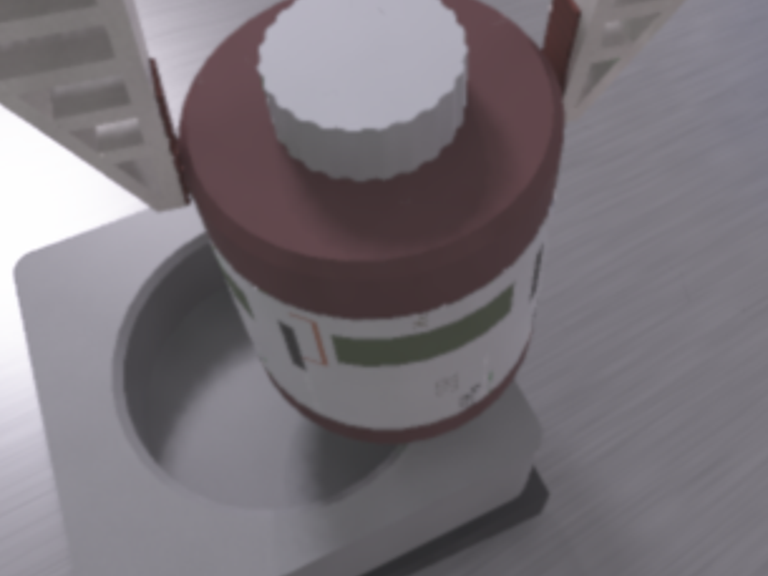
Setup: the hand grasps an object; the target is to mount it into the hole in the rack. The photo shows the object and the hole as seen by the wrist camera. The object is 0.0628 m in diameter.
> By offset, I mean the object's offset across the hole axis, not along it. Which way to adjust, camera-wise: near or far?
Near.
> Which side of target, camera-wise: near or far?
Far.
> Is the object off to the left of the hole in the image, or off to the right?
It's off to the right.
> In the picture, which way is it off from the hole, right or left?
right
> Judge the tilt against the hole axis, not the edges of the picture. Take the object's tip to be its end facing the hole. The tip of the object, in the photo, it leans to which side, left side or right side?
right
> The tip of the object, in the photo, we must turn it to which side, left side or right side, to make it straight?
left
